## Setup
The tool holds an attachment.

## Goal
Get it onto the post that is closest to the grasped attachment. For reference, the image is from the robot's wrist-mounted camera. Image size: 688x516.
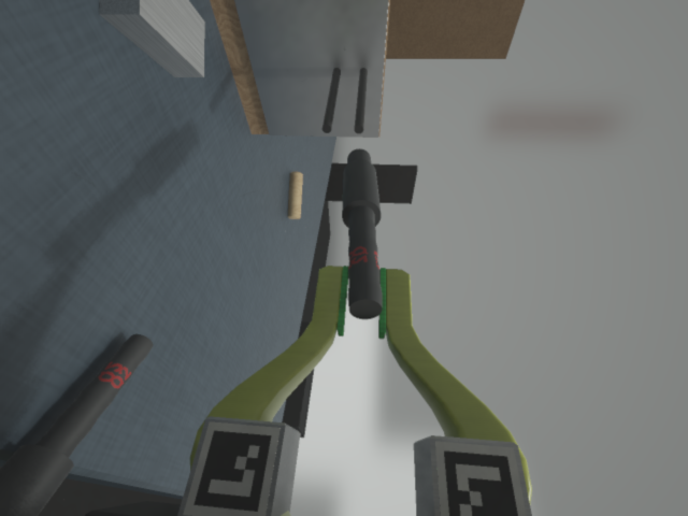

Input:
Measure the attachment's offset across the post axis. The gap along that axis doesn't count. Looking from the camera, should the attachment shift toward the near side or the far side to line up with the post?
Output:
Far side
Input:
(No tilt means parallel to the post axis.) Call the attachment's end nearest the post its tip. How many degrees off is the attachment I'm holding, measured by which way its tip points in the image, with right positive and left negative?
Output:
-3°
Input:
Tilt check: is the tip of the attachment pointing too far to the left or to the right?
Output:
left
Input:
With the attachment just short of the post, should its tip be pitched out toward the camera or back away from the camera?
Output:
Out toward the camera
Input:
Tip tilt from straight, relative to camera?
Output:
13° away from the camera.
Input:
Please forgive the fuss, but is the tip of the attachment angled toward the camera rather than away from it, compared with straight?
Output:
No
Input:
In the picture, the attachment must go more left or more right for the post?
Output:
More left
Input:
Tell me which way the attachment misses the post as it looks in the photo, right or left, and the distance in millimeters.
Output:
Right, 1.3 millimeters
